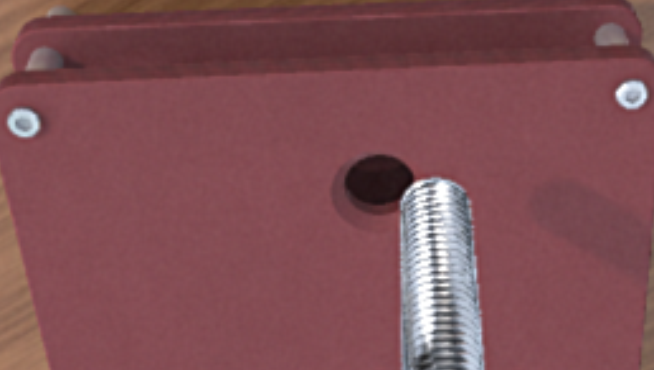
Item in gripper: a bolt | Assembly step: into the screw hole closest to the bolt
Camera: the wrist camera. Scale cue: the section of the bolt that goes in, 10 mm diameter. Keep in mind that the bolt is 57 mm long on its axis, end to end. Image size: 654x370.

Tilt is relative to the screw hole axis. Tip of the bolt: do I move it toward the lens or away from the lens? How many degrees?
Away from the lens, 3°

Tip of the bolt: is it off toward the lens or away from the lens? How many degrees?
Toward the lens, 3°

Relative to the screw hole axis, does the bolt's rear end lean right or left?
left

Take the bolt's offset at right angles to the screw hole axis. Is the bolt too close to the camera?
Yes.

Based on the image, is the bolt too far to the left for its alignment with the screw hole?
No

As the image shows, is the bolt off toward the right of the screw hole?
Yes
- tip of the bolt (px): [435, 204]
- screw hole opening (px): [380, 192]
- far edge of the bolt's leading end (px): [437, 231]
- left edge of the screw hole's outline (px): [344, 195]
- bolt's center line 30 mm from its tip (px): [442, 347]
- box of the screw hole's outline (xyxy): [344, 161, 416, 222]
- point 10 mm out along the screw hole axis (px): [382, 228]
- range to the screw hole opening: 20.8 cm
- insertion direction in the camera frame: [-0.09, -0.58, 0.81]
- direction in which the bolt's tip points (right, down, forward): [-0.05, -0.62, 0.78]
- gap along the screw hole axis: 19.6 mm
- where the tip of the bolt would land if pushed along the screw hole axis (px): [426, 134]
